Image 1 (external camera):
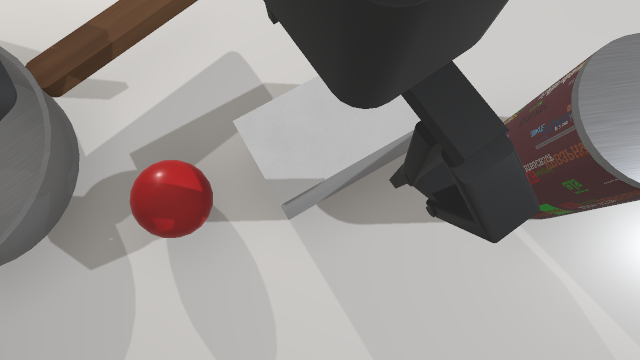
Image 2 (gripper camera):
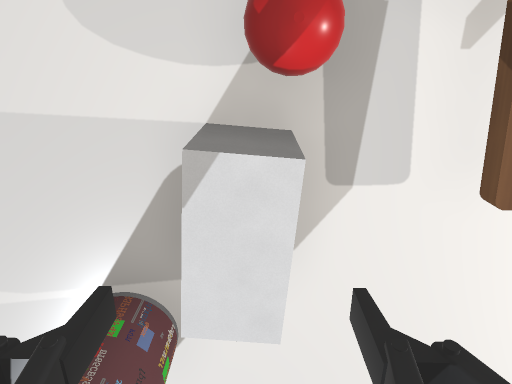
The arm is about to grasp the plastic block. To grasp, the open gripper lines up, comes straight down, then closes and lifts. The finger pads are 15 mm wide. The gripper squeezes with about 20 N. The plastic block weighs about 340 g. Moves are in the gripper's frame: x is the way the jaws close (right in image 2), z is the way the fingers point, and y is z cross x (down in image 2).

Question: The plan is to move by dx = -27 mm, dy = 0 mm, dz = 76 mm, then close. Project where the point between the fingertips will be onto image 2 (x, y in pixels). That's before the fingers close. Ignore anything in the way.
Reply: (196, 219)

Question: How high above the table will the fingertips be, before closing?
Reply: 27 mm

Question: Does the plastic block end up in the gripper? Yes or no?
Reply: No
